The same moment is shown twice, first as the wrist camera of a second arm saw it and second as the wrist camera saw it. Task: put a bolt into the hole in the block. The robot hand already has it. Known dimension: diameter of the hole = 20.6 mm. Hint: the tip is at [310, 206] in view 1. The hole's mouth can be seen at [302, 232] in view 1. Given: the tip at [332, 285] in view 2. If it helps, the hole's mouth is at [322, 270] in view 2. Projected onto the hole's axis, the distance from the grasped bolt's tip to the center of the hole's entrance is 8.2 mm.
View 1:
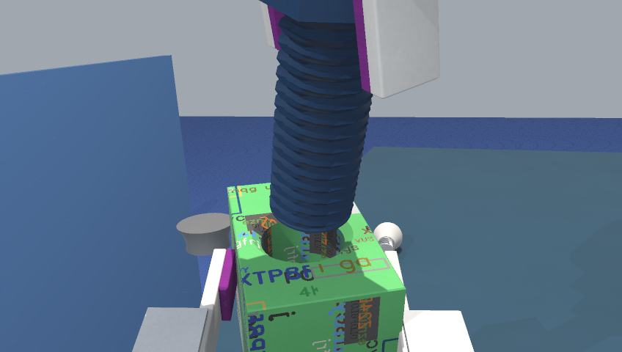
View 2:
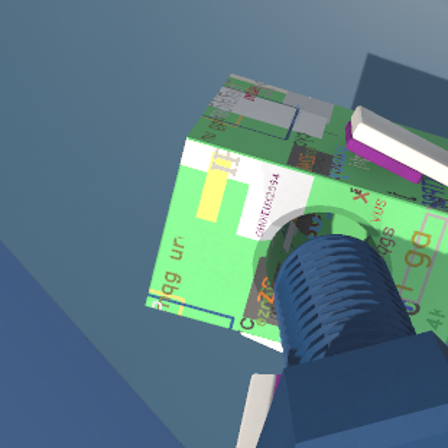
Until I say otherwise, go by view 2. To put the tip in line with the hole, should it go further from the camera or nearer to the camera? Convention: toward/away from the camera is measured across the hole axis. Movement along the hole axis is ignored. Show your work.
View 2: tip at [332, 285], hole at [322, 270]
View 1: tip at [310, 206], hole at [302, 232]
Let g be the gap along the axis, d the offset away from view 2's camera, and s the offset to the right in view 2
s ≈ 2.1 mm
In view 2 it looks 2.2 mm out along the axis: 0.42 g + 0.91 d - 0.01 s = 2.2
In view 1 it looks 6.0 mm out along the axis: 0.84 g - 0.16 d - 0.52 s = 6.0
Solving: g = 8.2 mm, d = -1.3 mm
So: further
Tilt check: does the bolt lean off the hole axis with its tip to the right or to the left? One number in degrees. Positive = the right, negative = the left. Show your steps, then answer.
Tip at [332, 285]
30 mm back along its center line: [358, 375]
If it were straight, that would be at [316, 376]
The difference has a component of 41.1 px to the right
At about 7.08 px/mm, that's 41.1 / 7.08 = 5.8 mm
Its back end leans asin(5.8 / 30) = 11° that way, so its tip points to the left
So: -11
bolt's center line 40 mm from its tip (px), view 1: [329, 44]
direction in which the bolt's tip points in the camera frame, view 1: [-0.09, 0.80, 0.59]
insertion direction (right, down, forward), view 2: [-0.01, -0.35, 0.94]
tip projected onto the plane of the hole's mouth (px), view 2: [335, 265]
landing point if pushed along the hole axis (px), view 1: [310, 236]
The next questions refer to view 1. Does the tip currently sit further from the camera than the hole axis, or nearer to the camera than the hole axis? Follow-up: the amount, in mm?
nearer, 1.6 mm
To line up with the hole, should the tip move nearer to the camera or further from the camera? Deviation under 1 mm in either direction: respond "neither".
further
